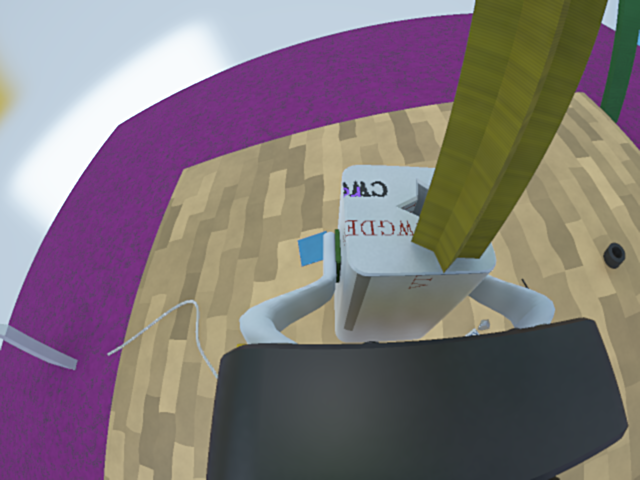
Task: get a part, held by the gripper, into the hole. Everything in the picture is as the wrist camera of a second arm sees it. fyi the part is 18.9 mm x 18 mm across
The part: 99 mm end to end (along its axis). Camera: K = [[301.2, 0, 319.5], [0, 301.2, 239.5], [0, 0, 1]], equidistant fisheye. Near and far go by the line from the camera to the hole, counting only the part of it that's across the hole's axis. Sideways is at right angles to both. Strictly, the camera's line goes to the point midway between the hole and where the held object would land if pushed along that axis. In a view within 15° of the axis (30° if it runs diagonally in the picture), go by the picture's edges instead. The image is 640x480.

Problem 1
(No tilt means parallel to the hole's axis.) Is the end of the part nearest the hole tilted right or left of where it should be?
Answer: right
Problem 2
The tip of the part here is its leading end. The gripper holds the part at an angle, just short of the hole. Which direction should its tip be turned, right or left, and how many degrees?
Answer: Left, 3 degrees
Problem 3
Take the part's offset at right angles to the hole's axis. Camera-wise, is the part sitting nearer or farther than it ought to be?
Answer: nearer
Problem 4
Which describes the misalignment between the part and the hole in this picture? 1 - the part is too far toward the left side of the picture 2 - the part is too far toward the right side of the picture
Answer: 2
